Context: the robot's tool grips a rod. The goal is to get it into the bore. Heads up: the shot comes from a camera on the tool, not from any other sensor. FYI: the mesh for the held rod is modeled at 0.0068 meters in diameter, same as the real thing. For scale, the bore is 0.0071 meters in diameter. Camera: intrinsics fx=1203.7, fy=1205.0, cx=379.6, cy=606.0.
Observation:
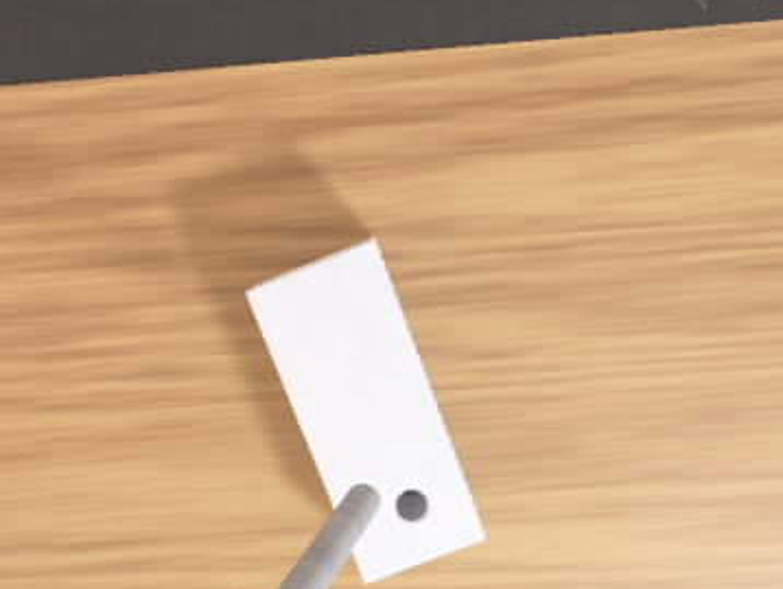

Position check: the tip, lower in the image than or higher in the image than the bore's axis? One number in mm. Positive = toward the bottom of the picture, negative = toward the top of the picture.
-8.5

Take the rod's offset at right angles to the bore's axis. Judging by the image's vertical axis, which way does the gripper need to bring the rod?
Down

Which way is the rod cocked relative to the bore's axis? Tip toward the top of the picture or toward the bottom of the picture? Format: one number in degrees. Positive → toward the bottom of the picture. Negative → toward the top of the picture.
-13

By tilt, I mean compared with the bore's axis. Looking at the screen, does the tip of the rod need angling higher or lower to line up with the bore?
Lower

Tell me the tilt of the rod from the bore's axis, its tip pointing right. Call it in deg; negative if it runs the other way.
16

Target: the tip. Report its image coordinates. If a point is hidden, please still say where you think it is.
[365, 498]

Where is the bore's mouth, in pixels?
[411, 506]

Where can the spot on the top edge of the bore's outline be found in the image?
[411, 489]

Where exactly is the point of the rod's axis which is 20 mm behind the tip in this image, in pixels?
[331, 546]

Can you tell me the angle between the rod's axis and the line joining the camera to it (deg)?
31

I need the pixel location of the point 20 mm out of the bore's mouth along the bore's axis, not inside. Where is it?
[414, 529]

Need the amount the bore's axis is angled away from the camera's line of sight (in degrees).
14

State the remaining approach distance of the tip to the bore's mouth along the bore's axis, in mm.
Unclear when looking along the axis: about 15 to 42 mm. A look from the side would help.

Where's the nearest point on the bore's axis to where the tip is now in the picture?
[415, 541]

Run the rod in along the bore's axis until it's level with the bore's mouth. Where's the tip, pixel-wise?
[366, 467]
